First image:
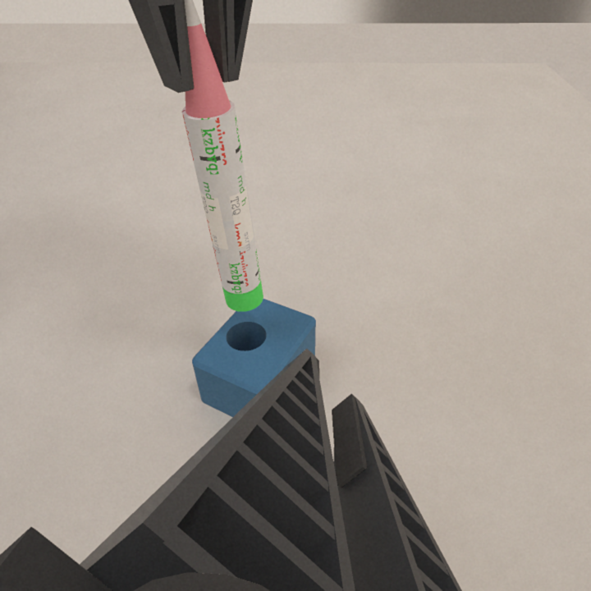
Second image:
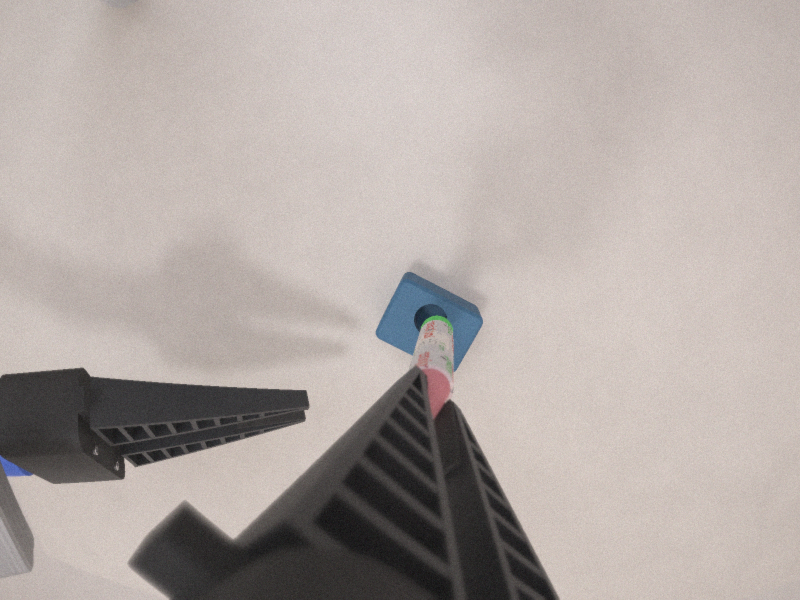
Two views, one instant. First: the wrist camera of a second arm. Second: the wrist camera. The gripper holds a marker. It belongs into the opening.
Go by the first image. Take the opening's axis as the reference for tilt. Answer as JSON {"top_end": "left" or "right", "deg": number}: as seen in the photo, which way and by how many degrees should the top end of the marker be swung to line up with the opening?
{"top_end": "right", "deg": 3.0}

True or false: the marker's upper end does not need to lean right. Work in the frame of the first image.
false

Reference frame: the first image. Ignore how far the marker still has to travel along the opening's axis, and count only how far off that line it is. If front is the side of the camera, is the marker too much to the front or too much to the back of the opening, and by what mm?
Too much to the back, 3.3 mm.

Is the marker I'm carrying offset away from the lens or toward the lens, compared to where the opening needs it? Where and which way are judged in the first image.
It's offset away from the lens.

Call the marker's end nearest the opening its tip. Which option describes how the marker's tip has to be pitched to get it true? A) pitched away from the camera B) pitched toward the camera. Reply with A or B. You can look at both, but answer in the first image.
B

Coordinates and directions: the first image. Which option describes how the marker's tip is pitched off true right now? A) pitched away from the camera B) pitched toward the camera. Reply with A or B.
A
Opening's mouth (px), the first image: [246, 335]
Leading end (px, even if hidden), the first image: [244, 299]
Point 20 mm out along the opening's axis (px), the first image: [242, 305]
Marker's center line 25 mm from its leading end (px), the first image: [236, 256]
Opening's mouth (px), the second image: [430, 320]
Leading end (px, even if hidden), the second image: [437, 331]
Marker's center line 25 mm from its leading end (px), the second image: [435, 343]
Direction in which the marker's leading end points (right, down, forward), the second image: [0.10, -0.18, 0.98]
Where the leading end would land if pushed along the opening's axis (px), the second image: [436, 321]
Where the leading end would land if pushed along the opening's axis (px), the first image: [248, 330]

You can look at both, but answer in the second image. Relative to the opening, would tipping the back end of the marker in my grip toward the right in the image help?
Yes

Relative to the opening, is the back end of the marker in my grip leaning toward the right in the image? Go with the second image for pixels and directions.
No
